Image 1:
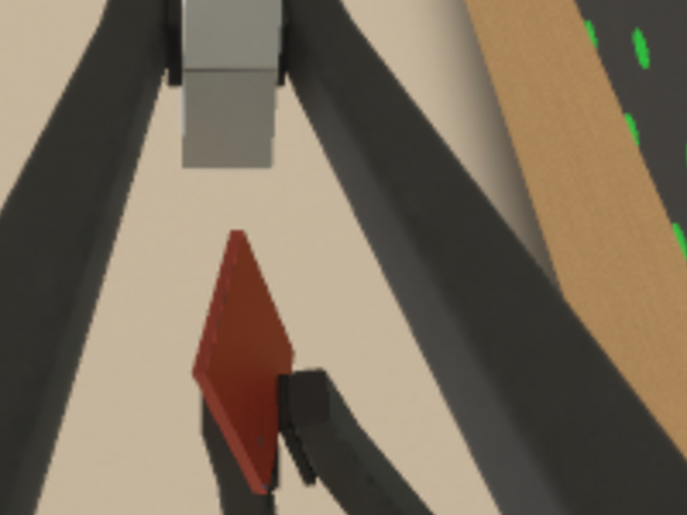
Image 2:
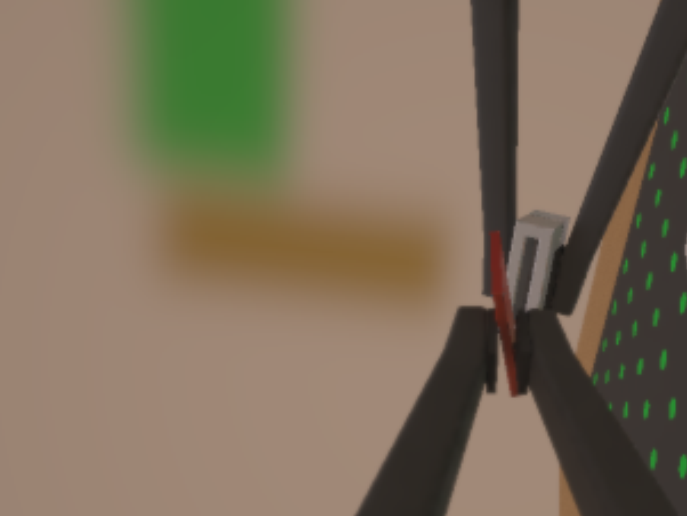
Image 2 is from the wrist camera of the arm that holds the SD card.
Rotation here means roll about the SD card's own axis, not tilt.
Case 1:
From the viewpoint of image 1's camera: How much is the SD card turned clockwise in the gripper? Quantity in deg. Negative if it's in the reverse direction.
13
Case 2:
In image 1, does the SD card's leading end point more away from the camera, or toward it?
toward
